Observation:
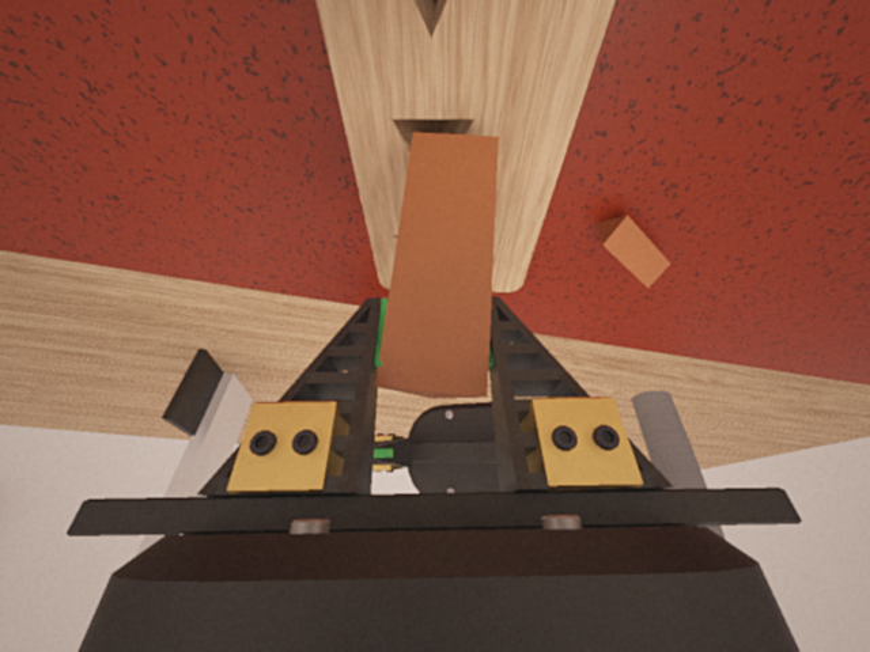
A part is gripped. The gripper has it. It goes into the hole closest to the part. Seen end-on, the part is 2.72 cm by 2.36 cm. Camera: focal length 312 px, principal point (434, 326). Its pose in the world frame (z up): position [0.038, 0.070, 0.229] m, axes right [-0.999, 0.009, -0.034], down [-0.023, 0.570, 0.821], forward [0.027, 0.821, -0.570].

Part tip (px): (454, 154)
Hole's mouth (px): (432, 145)
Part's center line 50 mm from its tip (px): (441, 289)
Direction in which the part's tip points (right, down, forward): [0.09, -0.95, 0.29]
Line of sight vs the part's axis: 44°
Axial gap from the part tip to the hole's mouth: 8.5 mm
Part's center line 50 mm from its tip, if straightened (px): (455, 256)

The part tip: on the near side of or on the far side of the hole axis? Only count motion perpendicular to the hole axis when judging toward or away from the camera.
Near side

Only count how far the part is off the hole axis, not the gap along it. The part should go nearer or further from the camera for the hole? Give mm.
Further, 1.1 mm.

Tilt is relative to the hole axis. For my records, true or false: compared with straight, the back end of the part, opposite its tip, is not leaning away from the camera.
False

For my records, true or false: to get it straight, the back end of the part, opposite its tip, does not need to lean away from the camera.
True

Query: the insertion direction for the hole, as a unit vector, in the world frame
[0.00, 0.00, -1.00]

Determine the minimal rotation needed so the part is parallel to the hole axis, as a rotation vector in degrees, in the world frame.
[18, -4, 0]

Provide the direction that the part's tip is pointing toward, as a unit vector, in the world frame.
[-0.06, -0.30, -0.95]

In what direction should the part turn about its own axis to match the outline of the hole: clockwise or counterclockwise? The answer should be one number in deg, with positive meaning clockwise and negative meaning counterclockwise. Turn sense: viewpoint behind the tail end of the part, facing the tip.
0

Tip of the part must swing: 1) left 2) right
1

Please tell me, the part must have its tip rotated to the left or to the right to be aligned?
To the left.

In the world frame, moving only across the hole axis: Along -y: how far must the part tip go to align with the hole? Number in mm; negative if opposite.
-0.9
